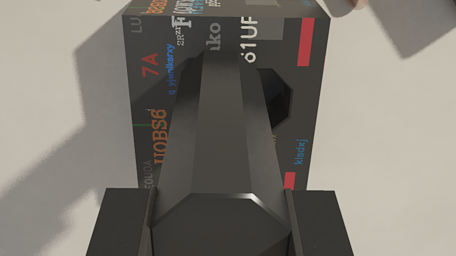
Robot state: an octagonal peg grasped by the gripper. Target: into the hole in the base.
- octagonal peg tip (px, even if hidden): (220, 85)
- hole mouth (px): (253, 103)
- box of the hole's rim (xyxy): [217, 69, 291, 135]
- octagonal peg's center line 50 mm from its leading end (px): (220, 138)
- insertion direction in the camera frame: [0.00, -0.47, 0.88]
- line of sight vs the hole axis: 28 degrees
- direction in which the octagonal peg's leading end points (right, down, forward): [0.00, -0.47, 0.88]
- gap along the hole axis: 7.5 mm
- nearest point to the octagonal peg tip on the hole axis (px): (254, 110)
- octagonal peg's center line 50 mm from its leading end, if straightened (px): (220, 138)
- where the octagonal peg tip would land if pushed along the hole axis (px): (220, 79)

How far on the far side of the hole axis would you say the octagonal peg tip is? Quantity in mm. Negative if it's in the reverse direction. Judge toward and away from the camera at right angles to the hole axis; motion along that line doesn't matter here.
-15.8

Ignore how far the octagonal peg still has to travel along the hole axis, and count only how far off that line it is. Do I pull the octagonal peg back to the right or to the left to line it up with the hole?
right

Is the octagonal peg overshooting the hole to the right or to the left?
left
